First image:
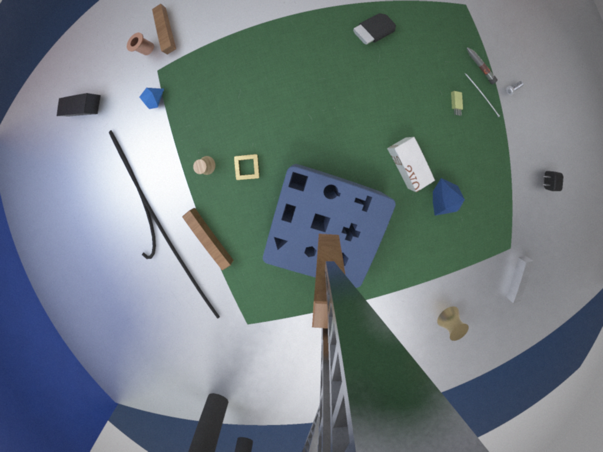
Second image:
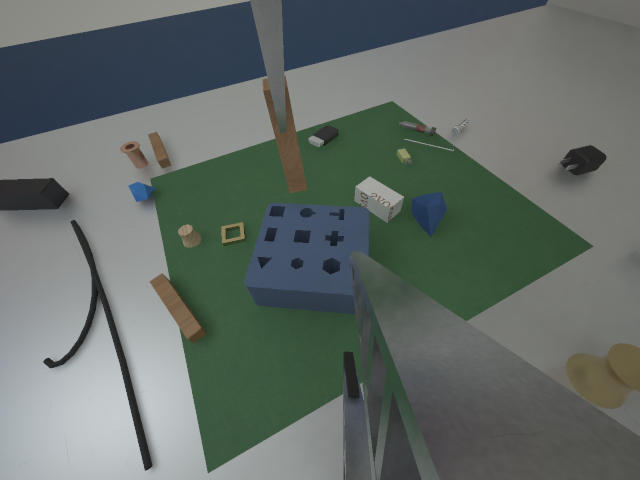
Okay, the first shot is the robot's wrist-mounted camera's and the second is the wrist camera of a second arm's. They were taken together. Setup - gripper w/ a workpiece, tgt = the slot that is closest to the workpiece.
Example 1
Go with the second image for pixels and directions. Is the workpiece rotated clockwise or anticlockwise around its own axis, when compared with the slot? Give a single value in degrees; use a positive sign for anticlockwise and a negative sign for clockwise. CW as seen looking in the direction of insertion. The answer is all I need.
+15.1
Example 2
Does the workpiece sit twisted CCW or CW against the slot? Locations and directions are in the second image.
It sits twisted 15.1° CCW.
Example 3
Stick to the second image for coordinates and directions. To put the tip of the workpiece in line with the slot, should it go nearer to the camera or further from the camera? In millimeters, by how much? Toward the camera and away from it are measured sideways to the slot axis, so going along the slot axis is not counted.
3.9 mm nearer
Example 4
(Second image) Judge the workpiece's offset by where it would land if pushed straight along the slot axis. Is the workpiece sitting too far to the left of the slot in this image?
No
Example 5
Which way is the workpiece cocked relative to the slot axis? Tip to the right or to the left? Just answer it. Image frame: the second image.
Right
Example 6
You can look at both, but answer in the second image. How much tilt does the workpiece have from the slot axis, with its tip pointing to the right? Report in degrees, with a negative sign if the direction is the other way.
+3.2
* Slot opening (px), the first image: x=320, y=222
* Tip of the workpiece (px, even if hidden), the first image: x=328, y=243
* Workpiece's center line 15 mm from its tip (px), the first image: x=328, y=251
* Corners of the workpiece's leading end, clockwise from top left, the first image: x=319, y=234, x=337, y=235, x=336, y=252, x=318, y=250
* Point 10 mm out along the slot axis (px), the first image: x=320, y=226
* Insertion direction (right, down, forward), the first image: [0.03, -0.30, 0.95]
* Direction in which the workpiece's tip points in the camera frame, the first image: [0.09, -0.30, 0.95]
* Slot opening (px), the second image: x=302, y=236
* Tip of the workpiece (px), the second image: x=297, y=186
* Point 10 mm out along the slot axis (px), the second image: x=301, y=230
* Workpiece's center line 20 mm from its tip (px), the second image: x=293, y=166
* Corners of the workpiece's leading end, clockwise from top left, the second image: x=289, y=182, x=304, y=179, x=306, y=190, x=290, y=193
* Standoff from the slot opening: 62.3 mm
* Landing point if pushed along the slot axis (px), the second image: x=304, y=232
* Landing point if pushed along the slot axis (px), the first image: x=323, y=219
